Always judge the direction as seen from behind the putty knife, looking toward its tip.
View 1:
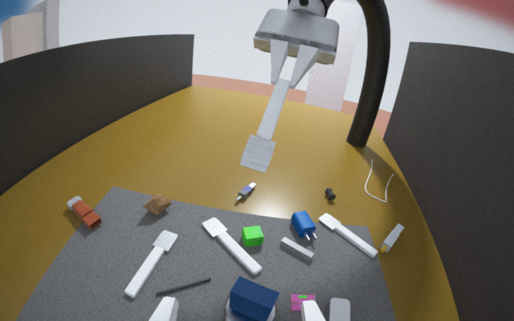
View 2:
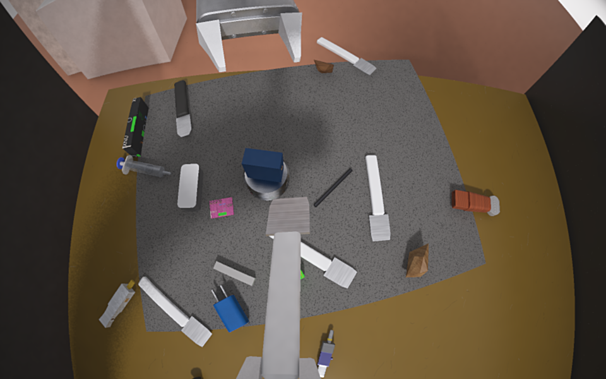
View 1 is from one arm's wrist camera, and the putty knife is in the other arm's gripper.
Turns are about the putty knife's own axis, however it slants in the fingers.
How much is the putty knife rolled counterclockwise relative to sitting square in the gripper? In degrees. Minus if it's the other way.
5

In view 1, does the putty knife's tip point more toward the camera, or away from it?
toward
